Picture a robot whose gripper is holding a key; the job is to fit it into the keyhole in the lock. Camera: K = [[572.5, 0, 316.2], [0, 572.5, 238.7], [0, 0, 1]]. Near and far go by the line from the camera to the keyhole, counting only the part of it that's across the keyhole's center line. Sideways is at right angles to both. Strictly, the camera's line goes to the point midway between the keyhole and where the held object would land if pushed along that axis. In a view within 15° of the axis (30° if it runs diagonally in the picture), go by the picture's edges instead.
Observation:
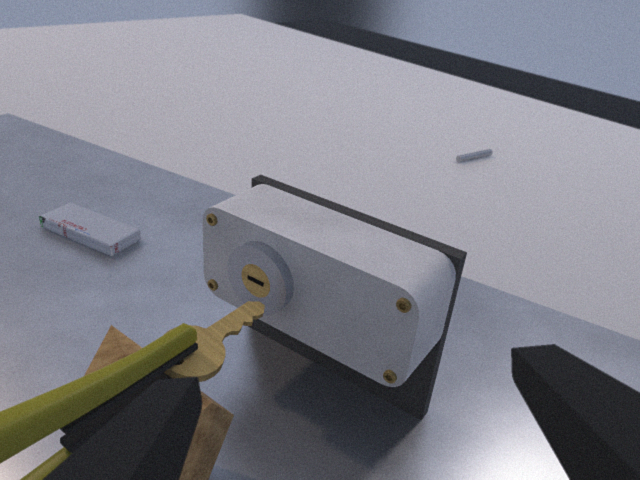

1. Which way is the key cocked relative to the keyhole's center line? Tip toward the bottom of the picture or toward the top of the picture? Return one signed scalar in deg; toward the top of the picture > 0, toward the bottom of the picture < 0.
-1

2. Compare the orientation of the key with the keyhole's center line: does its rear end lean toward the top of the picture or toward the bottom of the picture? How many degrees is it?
1° up
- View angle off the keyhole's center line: 50°
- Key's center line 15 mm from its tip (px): (231, 325)
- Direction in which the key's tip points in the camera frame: [0.56, -0.34, 0.75]
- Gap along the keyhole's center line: 11.2 mm

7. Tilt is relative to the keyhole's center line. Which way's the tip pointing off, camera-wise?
Away from the camera.

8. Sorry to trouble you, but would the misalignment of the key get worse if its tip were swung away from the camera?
Yes
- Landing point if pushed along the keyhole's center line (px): (282, 290)
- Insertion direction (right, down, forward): [0.57, -0.37, 0.73]
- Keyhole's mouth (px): (255, 280)
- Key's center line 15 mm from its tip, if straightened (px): (231, 327)

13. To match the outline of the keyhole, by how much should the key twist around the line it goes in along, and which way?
Anticlockwise, 12°.

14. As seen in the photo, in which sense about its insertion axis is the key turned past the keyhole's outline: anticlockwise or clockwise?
clockwise

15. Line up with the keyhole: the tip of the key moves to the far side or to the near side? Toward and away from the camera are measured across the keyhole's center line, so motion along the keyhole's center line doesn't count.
Far side

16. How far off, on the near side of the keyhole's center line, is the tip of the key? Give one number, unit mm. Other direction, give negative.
+8.9

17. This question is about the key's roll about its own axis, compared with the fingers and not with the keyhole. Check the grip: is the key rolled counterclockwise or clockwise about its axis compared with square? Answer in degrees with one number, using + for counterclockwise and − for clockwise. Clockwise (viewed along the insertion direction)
-12
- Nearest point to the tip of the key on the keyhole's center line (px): (234, 294)
